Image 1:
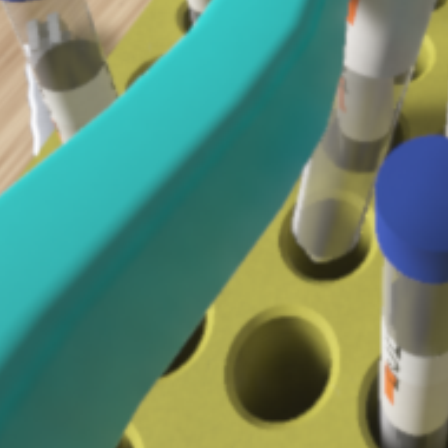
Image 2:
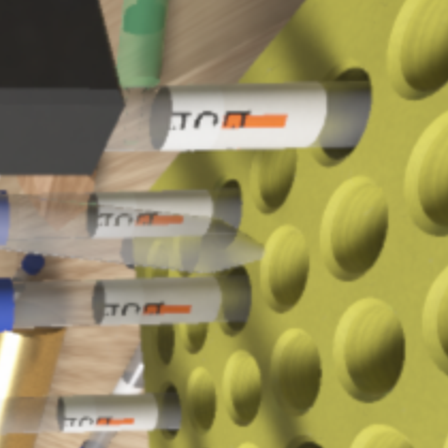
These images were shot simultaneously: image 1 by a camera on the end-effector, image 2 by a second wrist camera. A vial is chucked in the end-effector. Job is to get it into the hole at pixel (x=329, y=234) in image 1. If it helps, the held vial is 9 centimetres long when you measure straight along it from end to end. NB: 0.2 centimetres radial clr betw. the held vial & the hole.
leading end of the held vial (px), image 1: (319, 254)
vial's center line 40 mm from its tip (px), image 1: (368, 69)
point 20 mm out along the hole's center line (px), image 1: (323, 157)
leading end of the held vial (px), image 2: (262, 251)
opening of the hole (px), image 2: (282, 269)
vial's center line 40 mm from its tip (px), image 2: (17, 223)
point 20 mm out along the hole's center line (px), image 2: (167, 272)
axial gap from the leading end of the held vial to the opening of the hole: 6.8 mm
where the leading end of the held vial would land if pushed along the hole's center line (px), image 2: (303, 250)
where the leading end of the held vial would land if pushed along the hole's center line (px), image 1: (321, 277)
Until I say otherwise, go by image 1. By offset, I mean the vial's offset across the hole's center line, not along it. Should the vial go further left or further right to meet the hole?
right
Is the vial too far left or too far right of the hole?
left
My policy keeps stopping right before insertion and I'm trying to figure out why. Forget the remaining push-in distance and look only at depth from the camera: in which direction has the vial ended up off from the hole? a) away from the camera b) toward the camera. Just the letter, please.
b
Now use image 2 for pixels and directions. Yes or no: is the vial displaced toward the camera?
Yes
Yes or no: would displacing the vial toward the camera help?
No
